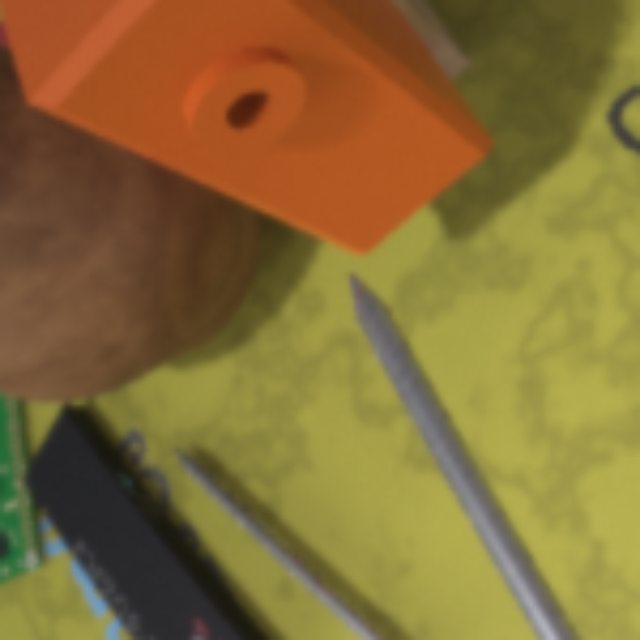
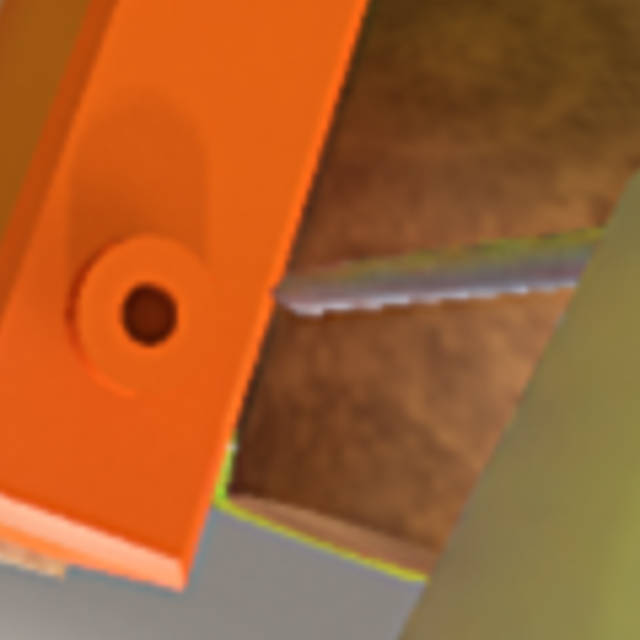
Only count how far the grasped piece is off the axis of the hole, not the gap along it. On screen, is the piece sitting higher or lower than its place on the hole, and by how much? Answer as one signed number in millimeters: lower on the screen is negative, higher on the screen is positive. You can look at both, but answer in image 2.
+1 mm

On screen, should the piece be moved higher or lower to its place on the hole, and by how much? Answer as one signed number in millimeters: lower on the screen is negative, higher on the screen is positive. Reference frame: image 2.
-1 mm
